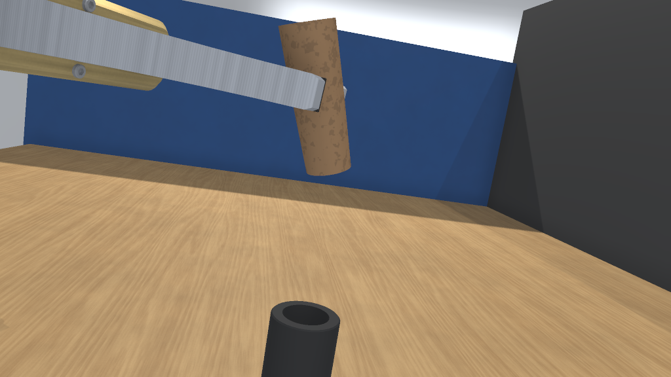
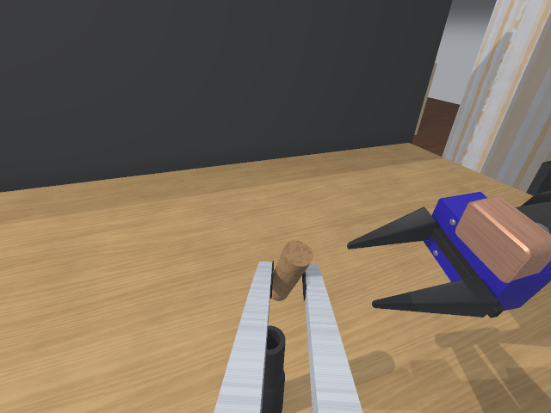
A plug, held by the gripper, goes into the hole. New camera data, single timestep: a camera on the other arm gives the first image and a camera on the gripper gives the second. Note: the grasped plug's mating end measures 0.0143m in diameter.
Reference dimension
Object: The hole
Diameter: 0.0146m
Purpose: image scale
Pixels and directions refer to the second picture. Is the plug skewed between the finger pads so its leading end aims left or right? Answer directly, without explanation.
Left
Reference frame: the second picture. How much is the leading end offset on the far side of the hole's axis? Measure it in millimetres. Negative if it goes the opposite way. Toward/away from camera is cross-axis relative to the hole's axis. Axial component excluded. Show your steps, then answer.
The second picture: leading end at [277, 290], hole at [269, 339]
The first picture: leading end at [328, 168], hole at [305, 314]
Let g be the gap along the axis, d the offset away from the second picture's camera, and s the offset to the right in the second picture
s ≈ 4.1 mm
In the second picture it looks 26.1 mm out along the axis: 0.55 g + 0.83 d - 0.01 s = 26.1
In the first picture it looks 40.6 mm out along the axis: 0.92 g - 0.1 d - 0.38 s = 40.6
Solving: g = 45.9 mm, d = 1.1 mm
Answer: 1.1
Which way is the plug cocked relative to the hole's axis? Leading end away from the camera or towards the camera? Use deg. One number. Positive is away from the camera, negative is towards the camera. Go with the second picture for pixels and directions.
14
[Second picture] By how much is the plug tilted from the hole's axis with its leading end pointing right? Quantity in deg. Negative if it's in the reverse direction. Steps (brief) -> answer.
Leading end at [277, 290]
30 mm back along its center line: [292, 263]
If it were straight, that would be at [279, 251]
The difference has a component of 13.2 px right
At about 1.9 px/mm, that's 13.2 / 1.9 = 6.9 mm
Its rear end leans asin(6.9 / 30) = 13° that way, so its leading end points left
Answer: -13
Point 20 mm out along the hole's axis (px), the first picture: [315, 252]
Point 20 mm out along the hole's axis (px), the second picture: [270, 320]
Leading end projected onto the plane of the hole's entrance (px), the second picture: [275, 338]
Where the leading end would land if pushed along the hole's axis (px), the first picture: [304, 320]
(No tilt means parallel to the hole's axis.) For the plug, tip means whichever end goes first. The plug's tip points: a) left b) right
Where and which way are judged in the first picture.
b
